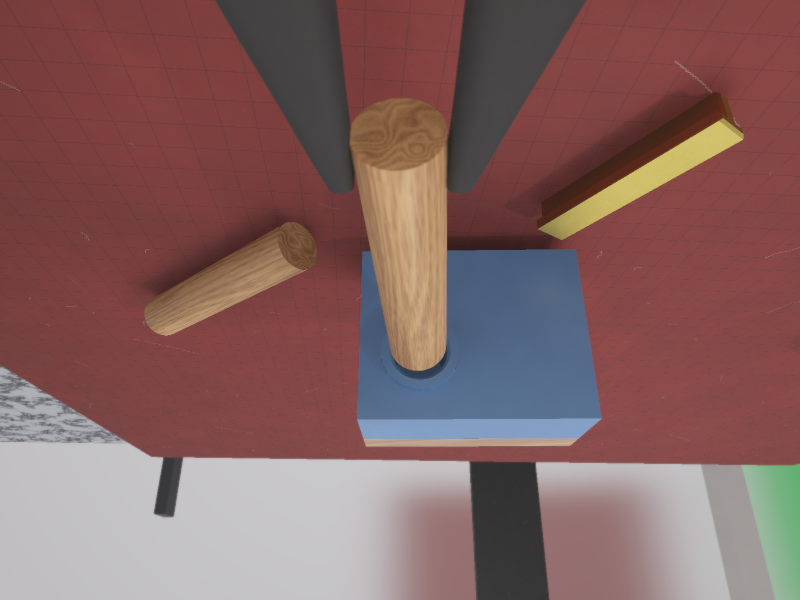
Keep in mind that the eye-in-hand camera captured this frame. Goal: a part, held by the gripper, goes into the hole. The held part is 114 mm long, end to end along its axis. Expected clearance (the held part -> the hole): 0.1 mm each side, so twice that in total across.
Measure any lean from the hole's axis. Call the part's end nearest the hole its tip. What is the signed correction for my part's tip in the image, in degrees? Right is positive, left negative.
-3°

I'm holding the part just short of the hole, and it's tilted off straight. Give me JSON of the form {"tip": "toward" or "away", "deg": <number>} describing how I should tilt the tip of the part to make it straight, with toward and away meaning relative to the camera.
{"tip": "away", "deg": 3}

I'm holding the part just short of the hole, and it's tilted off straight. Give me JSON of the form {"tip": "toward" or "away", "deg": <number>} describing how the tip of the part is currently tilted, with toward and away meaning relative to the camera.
{"tip": "toward", "deg": 3}

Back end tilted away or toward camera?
away

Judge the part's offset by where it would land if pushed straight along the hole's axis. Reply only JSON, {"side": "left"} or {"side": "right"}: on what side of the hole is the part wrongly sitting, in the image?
{"side": "left"}

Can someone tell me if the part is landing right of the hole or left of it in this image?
It's landing left of it.
